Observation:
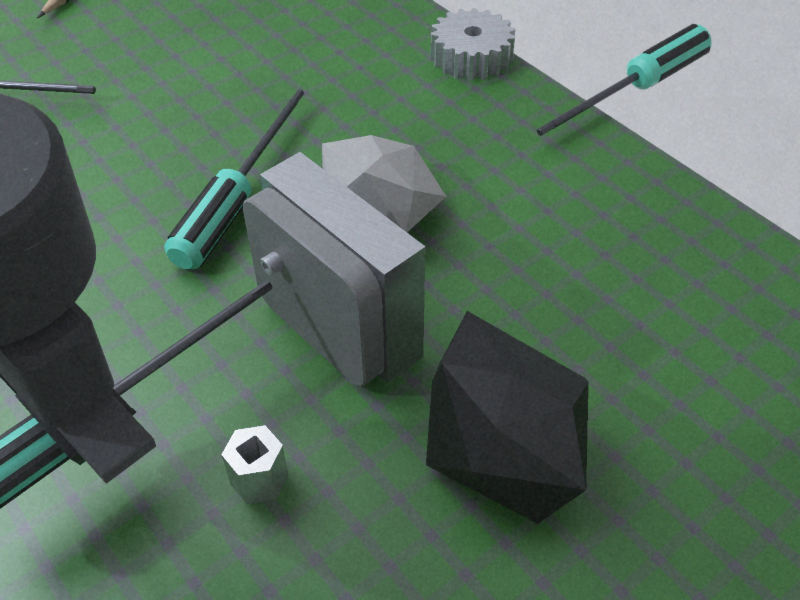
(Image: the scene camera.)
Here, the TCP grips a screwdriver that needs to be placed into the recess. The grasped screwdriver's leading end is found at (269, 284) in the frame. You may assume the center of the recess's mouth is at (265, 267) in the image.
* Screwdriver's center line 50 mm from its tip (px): (174, 350)
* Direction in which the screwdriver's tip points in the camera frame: [0.70, -0.54, 0.47]
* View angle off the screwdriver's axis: 68°
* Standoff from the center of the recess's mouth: 1.9 mm
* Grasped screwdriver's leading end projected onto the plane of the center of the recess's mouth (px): (273, 282)
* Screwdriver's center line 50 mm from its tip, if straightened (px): (170, 347)
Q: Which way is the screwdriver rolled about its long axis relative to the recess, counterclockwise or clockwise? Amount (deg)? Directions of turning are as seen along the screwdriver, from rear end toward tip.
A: Hard to tell from this view: somewhere between 5° counterclockwise and 48° counterclockwise. I'd look again from closer, or from another side.
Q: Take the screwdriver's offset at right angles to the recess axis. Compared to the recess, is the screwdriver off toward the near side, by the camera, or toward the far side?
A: Toward the far side, 2.2 mm.
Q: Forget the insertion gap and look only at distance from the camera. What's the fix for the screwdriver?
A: Move it toward the camera.
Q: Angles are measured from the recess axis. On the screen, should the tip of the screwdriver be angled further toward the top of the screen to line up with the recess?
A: No
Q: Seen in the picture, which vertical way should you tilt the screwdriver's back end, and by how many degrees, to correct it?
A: Up, 2°
